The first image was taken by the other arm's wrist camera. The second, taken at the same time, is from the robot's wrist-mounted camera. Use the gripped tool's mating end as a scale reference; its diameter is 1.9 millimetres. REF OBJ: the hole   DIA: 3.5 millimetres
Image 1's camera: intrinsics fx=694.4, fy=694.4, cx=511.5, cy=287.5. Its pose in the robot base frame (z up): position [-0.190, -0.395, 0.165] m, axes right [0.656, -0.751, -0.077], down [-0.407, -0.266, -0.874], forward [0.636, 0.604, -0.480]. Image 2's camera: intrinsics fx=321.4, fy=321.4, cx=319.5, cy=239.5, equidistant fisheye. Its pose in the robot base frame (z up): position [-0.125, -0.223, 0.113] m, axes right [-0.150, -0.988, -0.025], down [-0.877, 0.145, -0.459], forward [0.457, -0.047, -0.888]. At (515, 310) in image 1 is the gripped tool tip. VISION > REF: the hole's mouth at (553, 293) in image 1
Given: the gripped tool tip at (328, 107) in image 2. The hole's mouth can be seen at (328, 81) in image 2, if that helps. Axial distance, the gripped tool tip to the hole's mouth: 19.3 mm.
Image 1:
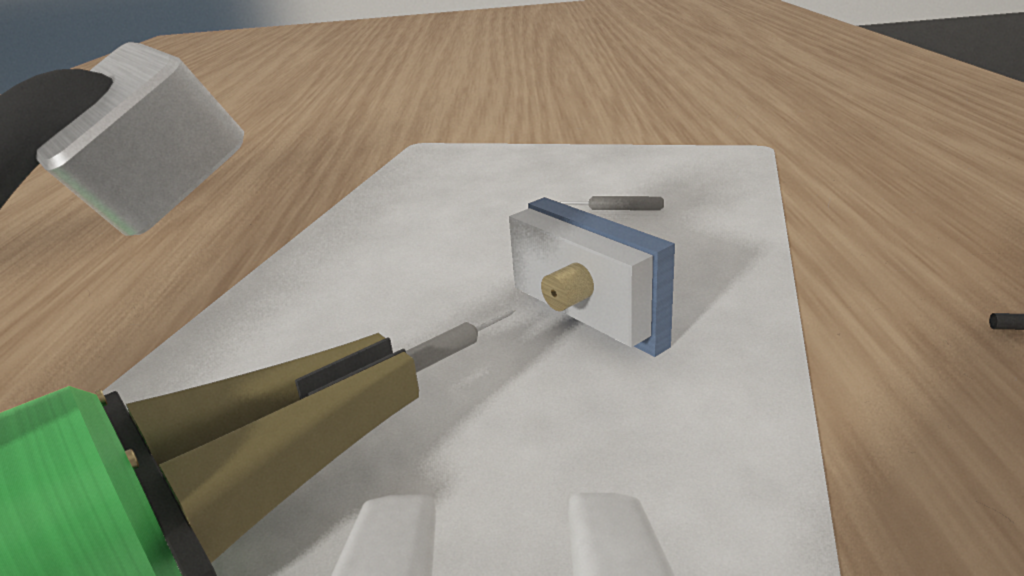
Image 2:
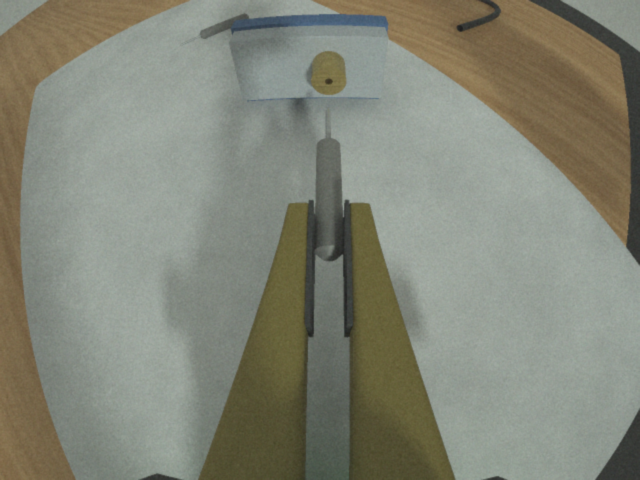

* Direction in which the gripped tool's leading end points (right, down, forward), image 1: [0.77, -0.36, 0.53]

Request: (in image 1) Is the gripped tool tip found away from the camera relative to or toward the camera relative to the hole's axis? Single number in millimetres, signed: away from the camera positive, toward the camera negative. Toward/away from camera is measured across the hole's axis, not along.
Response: 0.0
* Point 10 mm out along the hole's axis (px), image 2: (328, 94)
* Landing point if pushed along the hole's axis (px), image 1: (553, 291)
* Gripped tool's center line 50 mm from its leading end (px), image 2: (329, 215)
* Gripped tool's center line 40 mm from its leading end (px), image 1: (427, 353)
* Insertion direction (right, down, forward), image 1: [0.77, -0.36, 0.53]
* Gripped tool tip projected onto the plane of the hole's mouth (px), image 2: (327, 80)
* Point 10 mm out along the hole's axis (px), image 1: (534, 302)

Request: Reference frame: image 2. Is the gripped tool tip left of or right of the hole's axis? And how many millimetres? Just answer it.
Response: Left, 0.4 mm

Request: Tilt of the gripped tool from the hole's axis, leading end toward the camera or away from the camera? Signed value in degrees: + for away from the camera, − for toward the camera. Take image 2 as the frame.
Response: 0.0
